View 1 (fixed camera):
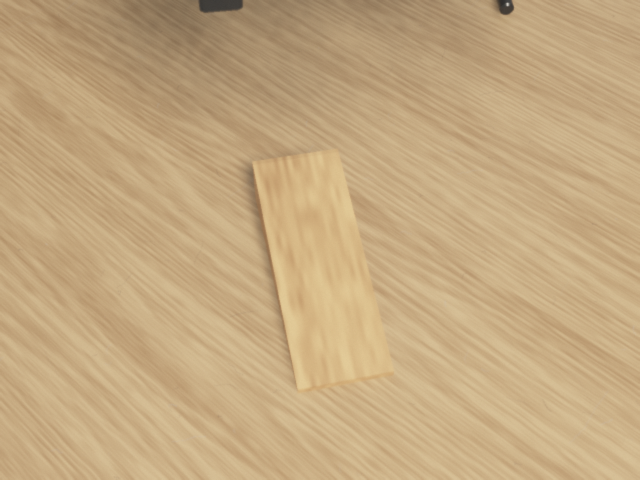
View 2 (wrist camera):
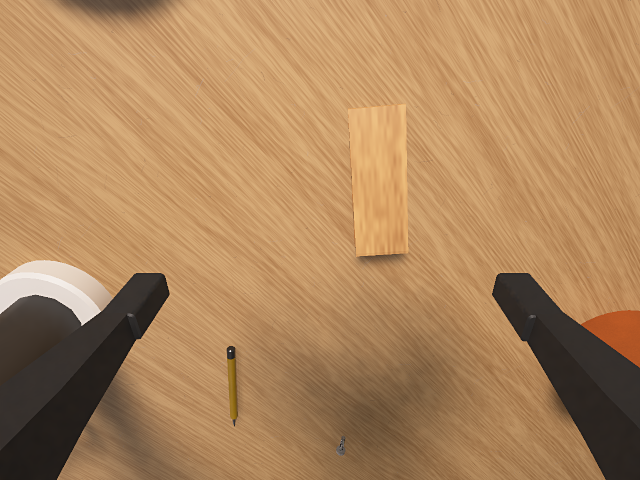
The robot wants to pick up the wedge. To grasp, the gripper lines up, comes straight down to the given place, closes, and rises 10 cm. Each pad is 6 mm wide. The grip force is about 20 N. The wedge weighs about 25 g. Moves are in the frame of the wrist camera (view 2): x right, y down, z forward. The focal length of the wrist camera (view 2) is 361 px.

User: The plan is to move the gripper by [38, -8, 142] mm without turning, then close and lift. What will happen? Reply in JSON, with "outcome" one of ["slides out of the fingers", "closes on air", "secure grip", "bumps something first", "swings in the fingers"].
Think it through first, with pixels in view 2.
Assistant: Open fingertips: [303, 248] and [450, 248]
Their height above the table: 8 mm
Way in: clear.
The fingers overlap it by 15 mm from their tips.
They meet a corner or a slope.
That's too steep for friction to hold.
Answer: {"outcome": "slides out of the fingers"}
